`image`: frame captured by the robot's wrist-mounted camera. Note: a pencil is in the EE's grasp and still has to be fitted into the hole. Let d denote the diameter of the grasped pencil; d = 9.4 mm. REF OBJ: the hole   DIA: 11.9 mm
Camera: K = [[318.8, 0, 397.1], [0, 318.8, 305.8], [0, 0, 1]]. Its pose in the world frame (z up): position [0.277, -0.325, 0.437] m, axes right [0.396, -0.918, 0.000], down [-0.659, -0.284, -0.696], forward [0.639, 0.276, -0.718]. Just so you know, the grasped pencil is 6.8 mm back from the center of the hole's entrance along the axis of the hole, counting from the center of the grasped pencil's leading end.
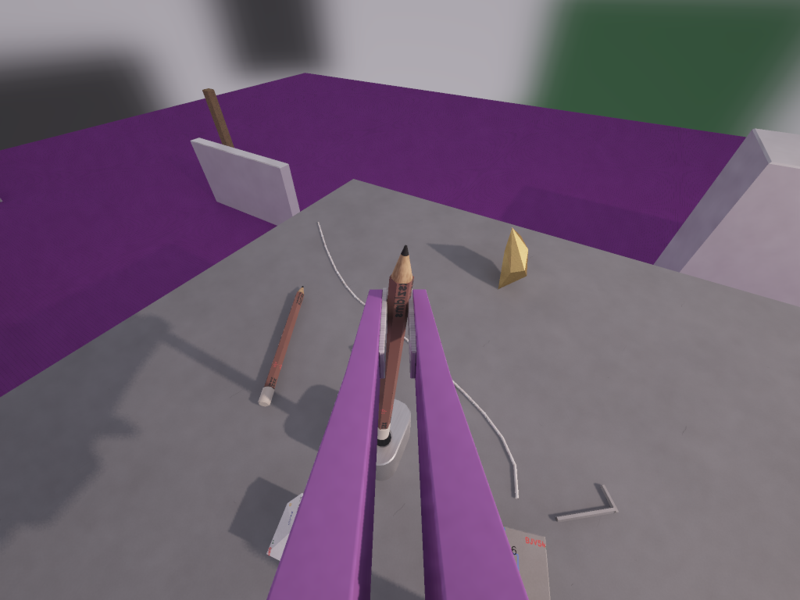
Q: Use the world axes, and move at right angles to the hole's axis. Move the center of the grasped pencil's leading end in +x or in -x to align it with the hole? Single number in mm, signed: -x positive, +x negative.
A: -0.5
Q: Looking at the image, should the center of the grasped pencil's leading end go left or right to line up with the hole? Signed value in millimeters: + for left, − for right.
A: -0.3
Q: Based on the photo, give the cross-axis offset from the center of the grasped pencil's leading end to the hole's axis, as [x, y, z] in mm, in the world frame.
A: [0.5, 0.0, 0.0]
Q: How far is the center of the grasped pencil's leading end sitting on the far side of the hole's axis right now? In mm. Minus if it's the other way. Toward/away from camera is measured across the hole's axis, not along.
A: -0.5
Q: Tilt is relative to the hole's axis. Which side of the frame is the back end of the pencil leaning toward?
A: Right
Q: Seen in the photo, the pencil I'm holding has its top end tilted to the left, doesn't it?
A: No
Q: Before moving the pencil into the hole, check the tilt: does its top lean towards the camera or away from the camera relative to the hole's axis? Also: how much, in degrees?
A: away, 2°
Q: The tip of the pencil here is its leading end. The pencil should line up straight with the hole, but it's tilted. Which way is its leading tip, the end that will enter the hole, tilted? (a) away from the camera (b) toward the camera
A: b
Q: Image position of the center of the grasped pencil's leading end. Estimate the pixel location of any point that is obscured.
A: (381, 433)
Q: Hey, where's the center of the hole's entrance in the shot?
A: (382, 436)
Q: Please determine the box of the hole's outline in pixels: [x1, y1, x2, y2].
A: [373, 428, 391, 446]
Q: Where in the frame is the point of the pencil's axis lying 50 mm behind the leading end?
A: (387, 390)
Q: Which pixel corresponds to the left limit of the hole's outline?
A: (373, 437)
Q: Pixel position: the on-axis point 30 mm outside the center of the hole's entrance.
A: (380, 416)
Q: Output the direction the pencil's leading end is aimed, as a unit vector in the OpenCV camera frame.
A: [-0.09, 0.73, 0.68]
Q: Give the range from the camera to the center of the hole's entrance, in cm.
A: 22.8 cm
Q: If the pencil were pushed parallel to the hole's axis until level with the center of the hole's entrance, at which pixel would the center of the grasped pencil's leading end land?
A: (382, 437)
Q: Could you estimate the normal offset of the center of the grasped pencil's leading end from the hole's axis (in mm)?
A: 0.5 mm
